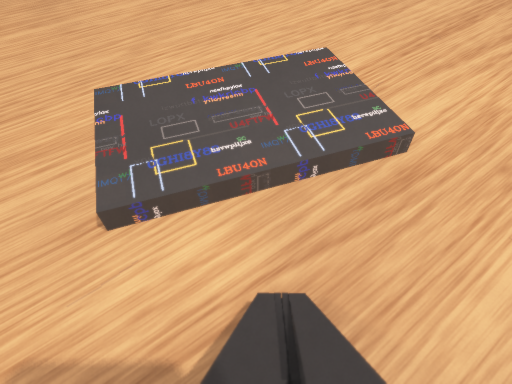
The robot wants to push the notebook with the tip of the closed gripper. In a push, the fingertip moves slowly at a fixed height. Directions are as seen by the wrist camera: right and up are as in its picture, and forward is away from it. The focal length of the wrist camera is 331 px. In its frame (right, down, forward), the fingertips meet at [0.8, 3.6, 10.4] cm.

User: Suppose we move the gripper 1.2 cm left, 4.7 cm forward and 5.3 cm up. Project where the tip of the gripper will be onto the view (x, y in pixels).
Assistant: [246, 154]

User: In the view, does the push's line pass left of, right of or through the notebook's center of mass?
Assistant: Through it

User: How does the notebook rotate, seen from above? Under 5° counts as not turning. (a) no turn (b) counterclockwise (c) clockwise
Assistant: a

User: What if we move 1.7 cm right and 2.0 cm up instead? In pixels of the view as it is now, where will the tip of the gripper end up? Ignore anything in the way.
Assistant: [335, 242]

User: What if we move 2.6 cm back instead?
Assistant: [289, 345]

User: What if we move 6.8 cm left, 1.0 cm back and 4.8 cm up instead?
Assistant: [44, 147]

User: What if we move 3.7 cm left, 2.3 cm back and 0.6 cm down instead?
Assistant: [136, 362]
